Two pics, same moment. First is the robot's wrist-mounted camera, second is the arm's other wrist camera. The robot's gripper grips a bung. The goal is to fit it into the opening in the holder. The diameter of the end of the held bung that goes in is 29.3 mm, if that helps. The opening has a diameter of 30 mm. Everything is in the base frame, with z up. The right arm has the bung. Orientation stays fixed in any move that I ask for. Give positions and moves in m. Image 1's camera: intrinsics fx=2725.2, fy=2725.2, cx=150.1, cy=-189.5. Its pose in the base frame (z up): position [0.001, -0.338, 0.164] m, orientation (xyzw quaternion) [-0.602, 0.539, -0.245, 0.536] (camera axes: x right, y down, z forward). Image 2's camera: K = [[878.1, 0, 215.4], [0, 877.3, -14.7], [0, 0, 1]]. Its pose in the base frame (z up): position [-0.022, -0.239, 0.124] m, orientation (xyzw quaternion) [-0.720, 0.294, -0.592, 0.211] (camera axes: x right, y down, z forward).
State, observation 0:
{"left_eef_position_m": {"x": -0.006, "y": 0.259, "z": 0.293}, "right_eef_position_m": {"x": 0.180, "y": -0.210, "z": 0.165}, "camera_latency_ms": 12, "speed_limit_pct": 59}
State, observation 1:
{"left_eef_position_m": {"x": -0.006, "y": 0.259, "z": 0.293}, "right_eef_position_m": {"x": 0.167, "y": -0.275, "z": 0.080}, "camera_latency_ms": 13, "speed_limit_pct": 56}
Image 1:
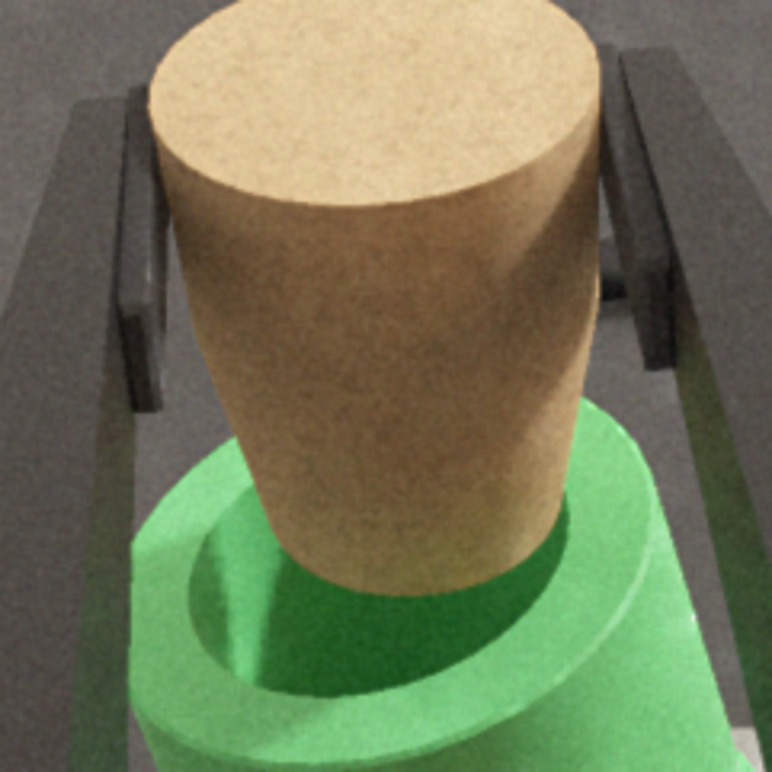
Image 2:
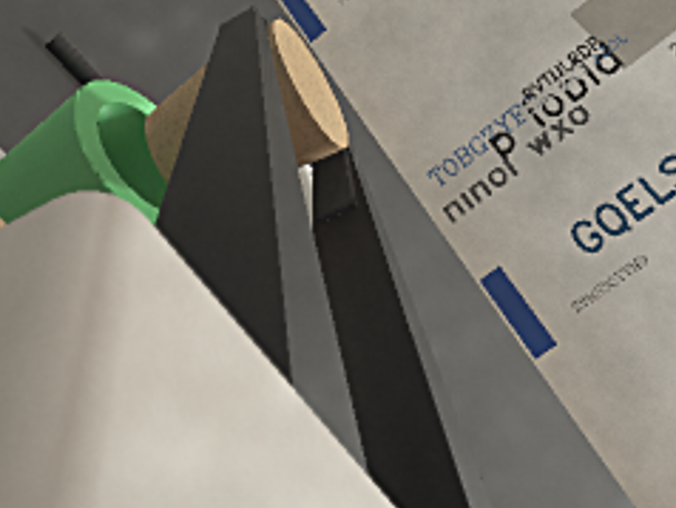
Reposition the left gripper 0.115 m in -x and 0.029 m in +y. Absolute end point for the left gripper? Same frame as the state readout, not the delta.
{"x": -0.121, "y": 0.288, "z": 0.293}
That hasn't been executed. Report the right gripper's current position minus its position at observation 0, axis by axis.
{"x": -0.013, "y": -0.065, "z": -0.085}
